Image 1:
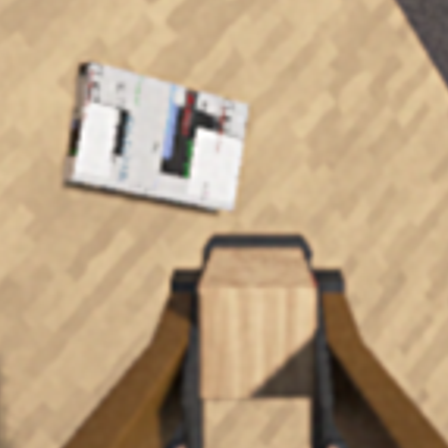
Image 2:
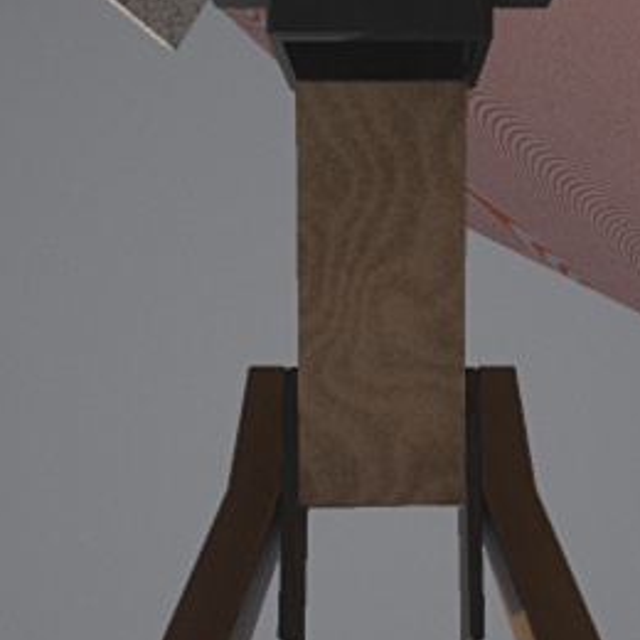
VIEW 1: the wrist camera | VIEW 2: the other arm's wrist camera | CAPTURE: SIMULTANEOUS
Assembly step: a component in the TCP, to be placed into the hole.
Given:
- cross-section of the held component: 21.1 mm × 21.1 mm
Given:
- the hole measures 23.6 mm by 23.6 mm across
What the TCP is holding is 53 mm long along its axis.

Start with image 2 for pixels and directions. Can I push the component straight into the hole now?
No. Swing the component's back end 3.1° away from the camera, pivoting on its tip. Shift the component 2.0 mm toward the camera. Then guide it straight in.
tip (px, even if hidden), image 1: (256, 292)
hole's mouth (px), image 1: (257, 298)
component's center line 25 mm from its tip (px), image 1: (256, 313)
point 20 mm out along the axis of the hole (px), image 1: (257, 310)
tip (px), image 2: (382, 104)
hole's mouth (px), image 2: (381, 67)
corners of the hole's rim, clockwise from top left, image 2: (280, 40), (479, 40), (464, 90), (300, 90)
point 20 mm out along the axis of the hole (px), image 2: (381, 223)
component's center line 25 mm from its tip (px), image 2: (382, 292)
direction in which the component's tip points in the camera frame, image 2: [0.00, -1.00, -0.08]
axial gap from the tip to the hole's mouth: 4.2 mm
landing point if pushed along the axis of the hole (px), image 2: (382, 71)
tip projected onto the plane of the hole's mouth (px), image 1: (256, 290)
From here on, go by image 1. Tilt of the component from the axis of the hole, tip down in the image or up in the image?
up
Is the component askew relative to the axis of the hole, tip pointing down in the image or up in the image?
up
